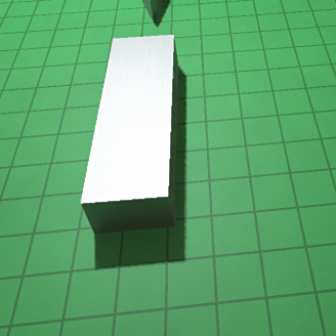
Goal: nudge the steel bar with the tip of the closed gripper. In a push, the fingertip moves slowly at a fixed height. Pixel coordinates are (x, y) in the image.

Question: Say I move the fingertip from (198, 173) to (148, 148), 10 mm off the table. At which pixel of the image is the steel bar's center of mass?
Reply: (139, 120)

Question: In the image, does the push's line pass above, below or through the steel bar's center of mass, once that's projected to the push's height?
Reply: Below it

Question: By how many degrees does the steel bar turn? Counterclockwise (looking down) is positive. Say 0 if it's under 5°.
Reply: -13
